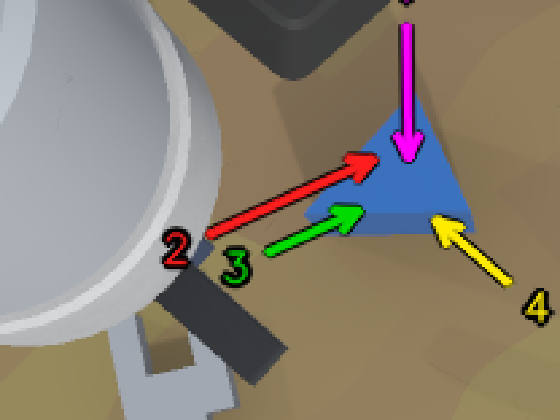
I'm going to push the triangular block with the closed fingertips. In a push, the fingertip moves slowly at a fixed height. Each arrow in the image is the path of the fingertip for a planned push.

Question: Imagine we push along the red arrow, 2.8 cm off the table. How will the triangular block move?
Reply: It slides along with almost no turn.
